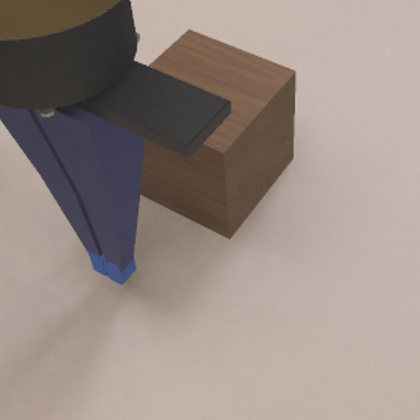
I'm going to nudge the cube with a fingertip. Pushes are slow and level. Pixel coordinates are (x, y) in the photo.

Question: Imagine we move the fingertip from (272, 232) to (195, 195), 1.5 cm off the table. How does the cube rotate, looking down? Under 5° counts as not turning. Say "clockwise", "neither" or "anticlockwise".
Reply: clockwise
